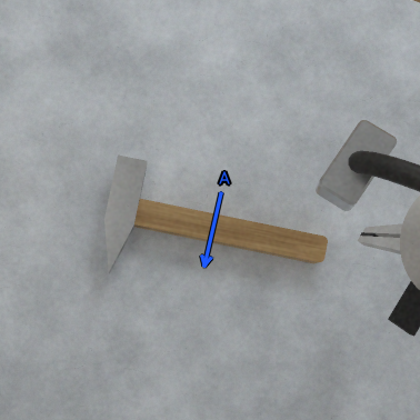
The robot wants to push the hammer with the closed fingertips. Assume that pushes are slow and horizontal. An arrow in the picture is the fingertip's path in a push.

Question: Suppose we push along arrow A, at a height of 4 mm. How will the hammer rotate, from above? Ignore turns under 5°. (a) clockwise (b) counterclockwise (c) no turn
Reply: a

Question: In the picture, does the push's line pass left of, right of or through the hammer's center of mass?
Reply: Right of it

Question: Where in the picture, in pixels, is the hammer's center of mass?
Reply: (133, 208)

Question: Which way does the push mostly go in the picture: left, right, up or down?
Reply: down

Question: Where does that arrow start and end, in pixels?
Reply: From (221, 193) to (204, 265)
